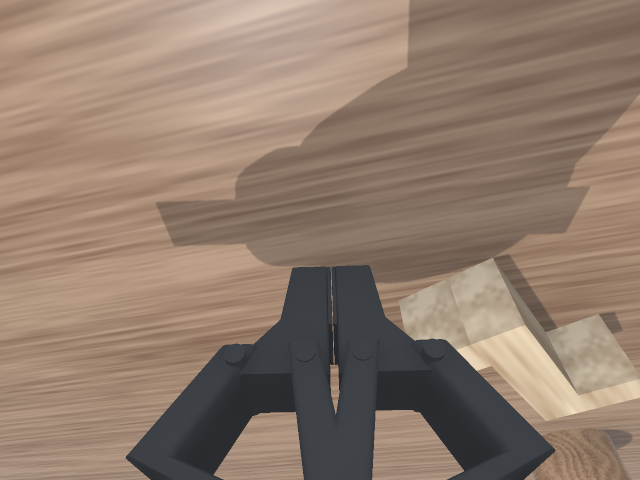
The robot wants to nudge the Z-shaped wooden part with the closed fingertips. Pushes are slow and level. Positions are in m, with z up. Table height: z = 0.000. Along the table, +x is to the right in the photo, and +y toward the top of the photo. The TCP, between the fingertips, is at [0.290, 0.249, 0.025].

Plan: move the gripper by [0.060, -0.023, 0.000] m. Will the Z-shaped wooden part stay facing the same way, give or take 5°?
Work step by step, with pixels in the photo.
The push goes from [331, 289] to [511, 334].
In the photo, it goes mostly right.
The center of mass is at [521, 347]. Projected to the push's height, it's at [532, 371].
The push's line passes above the center of mass.
Pushing right, above the center of mass, turns it clockwise.
Answer: No.

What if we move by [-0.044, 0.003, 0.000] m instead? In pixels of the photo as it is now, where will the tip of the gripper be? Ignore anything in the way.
[178, 283]

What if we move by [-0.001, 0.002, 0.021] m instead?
[328, 352]
